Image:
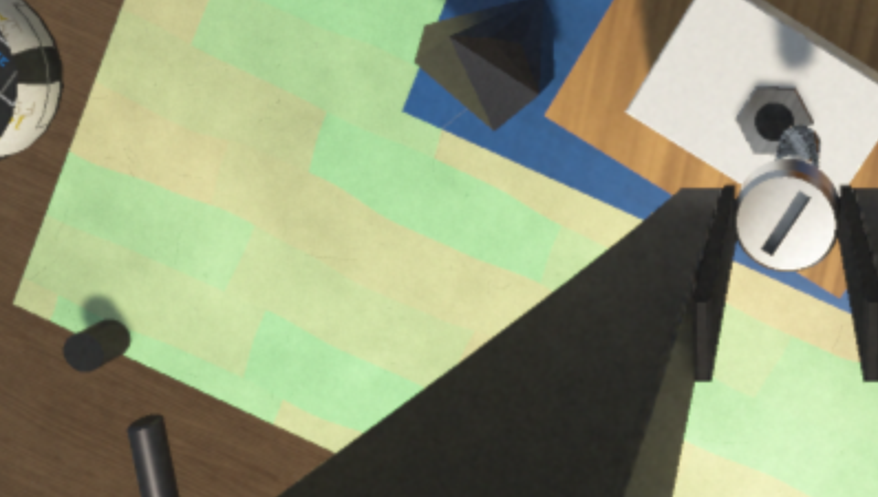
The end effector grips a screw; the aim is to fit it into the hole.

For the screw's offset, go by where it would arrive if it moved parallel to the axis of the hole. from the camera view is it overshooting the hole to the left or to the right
to the right
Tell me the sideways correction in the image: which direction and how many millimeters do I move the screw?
Left, 5.5 mm
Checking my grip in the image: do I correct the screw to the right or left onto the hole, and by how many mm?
Left, 5.5 mm
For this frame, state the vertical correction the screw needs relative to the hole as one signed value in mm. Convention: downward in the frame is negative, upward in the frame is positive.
+1.3 mm
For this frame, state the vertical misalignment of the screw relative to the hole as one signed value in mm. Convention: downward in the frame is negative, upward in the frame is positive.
-1.3 mm
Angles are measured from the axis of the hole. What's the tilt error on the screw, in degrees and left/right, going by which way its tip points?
2.6° right
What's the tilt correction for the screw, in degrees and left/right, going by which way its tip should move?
2.6° left
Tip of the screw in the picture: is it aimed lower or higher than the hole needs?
higher
